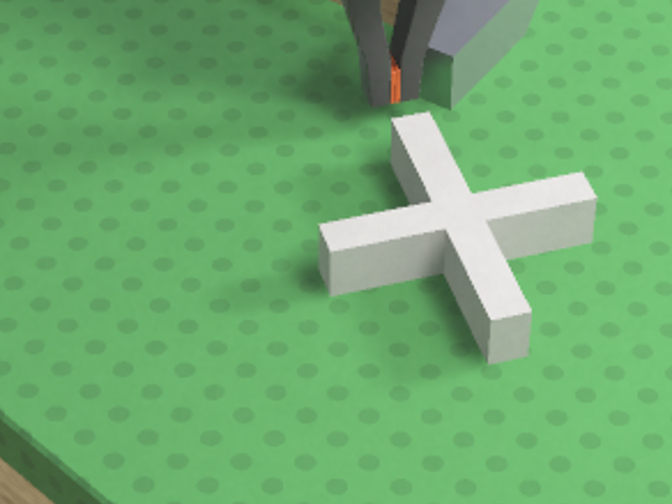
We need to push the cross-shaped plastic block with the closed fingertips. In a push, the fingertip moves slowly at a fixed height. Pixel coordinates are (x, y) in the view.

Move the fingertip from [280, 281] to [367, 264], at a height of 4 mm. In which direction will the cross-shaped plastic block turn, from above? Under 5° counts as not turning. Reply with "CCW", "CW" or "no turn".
no turn
